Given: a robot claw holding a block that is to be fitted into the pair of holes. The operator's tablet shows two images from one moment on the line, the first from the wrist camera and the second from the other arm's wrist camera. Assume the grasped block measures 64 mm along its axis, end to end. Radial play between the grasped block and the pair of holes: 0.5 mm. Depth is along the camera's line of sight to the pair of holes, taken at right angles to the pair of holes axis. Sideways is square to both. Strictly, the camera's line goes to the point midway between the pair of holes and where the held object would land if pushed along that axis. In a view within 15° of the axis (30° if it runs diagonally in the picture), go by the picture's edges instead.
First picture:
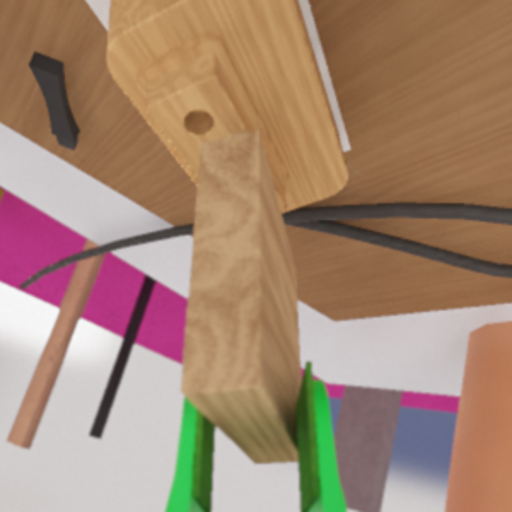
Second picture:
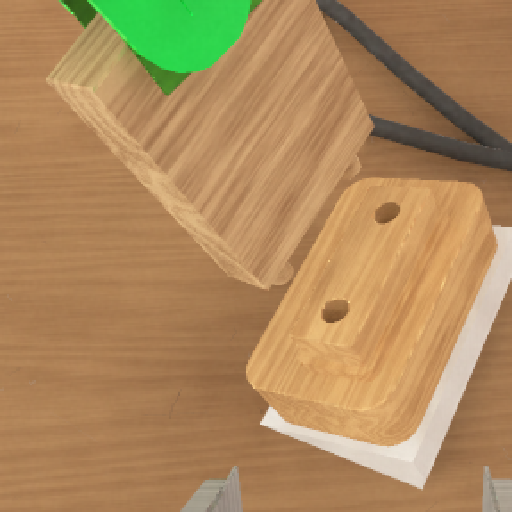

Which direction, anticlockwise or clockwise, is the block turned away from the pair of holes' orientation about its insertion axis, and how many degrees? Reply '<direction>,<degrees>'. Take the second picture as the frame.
clockwise,9
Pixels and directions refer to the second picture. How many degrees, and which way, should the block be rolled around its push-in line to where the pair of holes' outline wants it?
9° counterclockwise.
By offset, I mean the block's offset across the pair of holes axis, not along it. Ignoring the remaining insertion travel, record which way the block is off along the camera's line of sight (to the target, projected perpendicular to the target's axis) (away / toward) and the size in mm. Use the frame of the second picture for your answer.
Away, 6 mm
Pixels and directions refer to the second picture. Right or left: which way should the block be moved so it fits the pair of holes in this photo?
right
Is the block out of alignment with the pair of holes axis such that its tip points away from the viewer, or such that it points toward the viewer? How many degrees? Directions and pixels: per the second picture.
Away, 6°
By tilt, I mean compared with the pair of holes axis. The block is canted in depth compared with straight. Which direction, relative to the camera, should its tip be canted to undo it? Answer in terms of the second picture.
Toward the camera
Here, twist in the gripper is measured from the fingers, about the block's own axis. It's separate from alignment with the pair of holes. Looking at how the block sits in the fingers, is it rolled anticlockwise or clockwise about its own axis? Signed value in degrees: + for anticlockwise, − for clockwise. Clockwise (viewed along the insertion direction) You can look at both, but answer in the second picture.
13
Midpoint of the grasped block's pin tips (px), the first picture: (256, 193)
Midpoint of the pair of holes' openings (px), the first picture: (227, 167)
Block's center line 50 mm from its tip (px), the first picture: (256, 369)
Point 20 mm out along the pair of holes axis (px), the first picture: (232, 226)
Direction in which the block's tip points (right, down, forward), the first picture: [0.00, -0.88, 0.47]
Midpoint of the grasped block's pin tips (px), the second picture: (317, 222)
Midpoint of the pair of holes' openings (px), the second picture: (361, 259)
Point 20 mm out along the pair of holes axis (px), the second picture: (328, 200)
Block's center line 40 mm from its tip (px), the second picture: (229, 91)
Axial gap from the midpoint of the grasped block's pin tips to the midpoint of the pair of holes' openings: 12 mm
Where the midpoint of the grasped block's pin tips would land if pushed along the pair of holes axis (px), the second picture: (337, 256)
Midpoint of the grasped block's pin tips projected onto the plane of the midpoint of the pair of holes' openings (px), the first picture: (252, 157)
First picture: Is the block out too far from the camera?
No
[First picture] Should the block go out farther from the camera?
Yes
